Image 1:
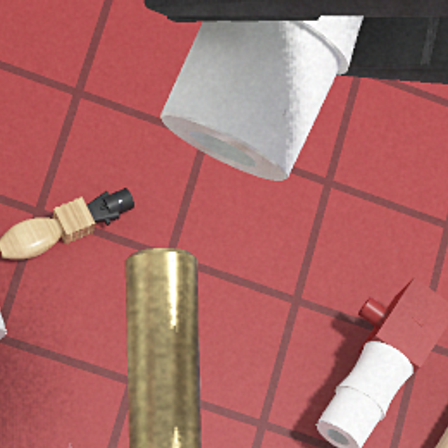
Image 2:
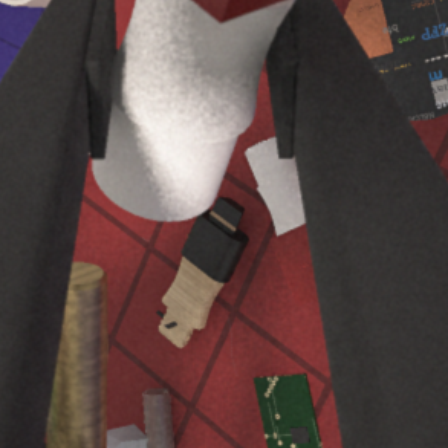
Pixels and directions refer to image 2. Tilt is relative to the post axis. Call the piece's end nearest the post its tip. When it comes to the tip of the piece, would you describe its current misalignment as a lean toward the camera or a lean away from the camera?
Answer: Away
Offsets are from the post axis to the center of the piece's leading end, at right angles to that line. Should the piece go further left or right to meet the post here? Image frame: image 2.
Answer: left
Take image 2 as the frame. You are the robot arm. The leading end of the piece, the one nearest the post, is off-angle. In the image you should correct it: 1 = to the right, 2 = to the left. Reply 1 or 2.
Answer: 1
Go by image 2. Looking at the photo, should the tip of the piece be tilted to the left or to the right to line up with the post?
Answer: To the right.
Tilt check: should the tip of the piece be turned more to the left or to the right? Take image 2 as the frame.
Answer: right
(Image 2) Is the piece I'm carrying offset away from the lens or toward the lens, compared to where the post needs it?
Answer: It's offset toward the lens.
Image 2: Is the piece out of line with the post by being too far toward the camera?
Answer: Yes
